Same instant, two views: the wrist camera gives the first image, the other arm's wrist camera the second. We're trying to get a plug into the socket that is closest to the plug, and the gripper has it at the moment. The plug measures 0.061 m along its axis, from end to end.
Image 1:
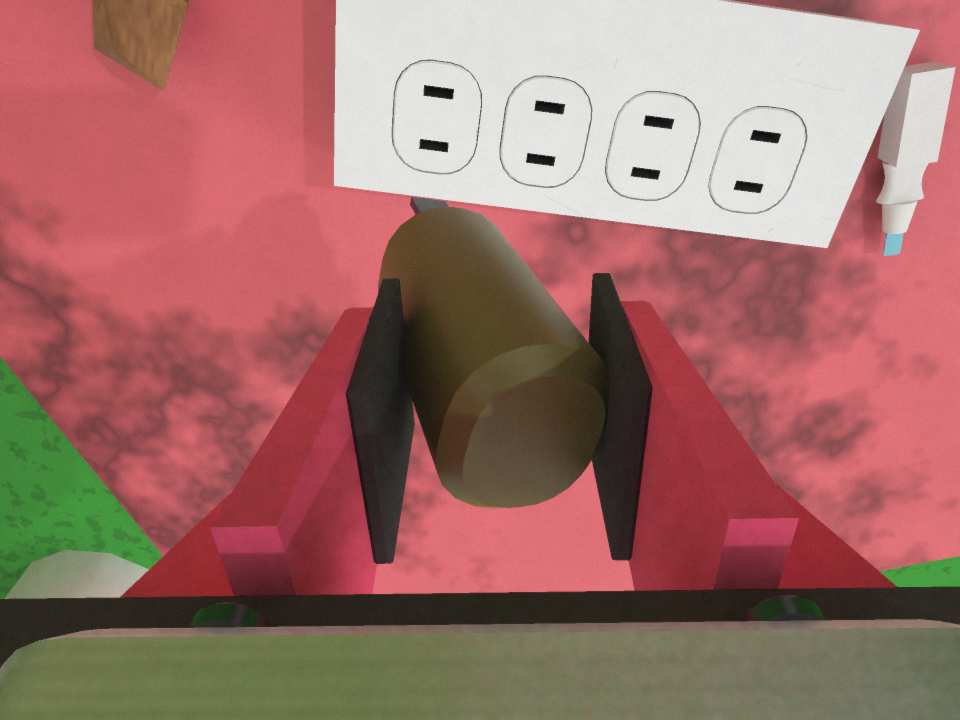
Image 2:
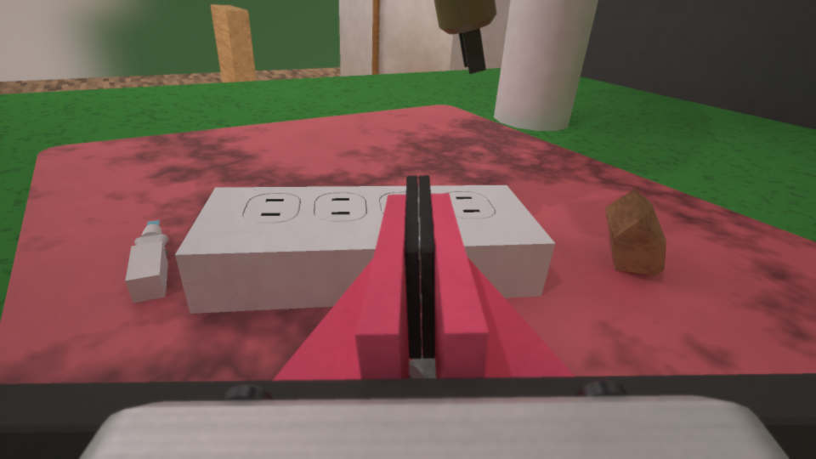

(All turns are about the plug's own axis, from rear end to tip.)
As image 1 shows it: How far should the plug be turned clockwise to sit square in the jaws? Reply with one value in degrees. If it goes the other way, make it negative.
-16
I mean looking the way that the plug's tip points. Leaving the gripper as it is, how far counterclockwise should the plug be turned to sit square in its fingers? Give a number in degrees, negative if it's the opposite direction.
16
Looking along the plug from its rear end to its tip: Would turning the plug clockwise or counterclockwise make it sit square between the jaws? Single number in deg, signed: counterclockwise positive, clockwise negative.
16
